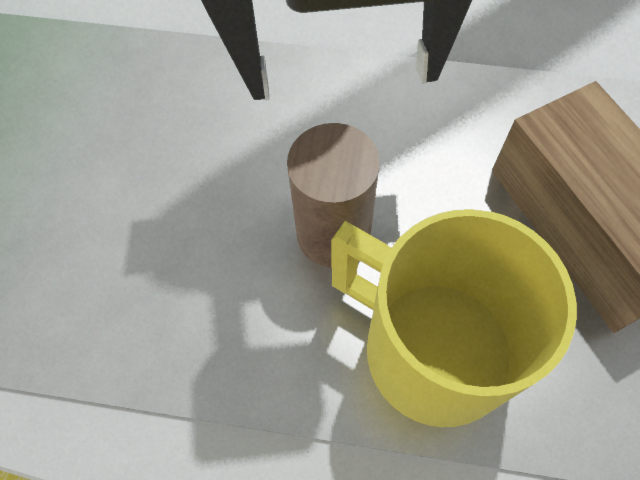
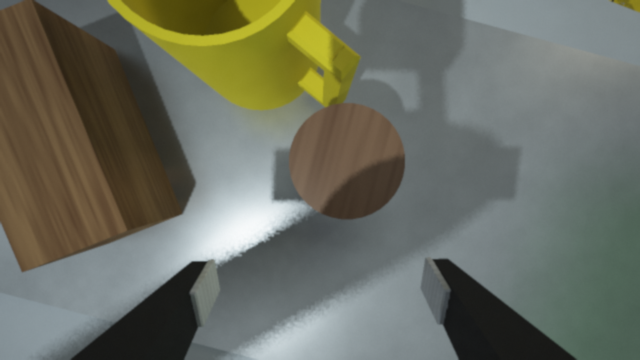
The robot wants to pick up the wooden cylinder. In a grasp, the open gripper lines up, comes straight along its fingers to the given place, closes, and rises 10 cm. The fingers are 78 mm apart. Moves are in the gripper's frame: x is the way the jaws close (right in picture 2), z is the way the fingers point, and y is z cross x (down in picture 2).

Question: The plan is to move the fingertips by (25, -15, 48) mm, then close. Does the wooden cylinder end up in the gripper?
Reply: Yes

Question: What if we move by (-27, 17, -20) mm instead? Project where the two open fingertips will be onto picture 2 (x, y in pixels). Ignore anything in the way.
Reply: (123, 357) and (357, 355)

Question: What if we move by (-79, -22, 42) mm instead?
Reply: (80, 181) and (237, 180)

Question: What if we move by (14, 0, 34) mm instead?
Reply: (269, 227) and (426, 226)
